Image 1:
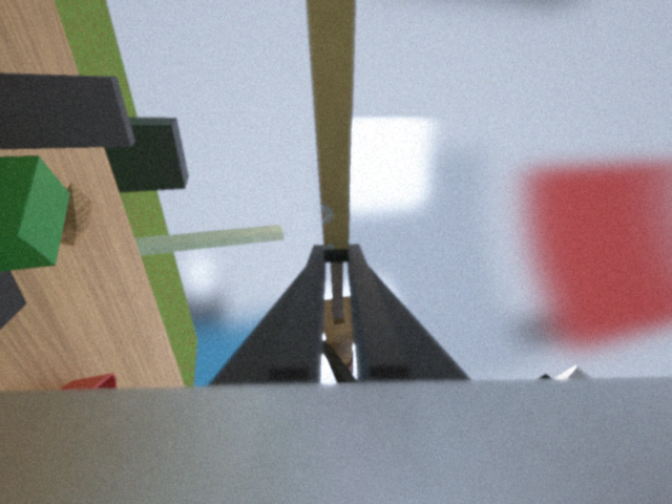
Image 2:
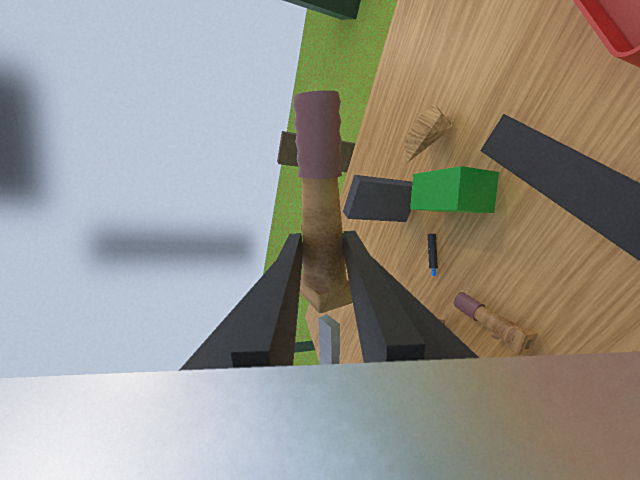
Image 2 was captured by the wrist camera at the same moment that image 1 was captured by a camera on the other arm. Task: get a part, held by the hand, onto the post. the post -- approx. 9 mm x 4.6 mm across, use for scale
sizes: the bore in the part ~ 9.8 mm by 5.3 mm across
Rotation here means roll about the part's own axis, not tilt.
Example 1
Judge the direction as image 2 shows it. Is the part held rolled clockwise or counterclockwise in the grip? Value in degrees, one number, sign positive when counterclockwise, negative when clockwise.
+26
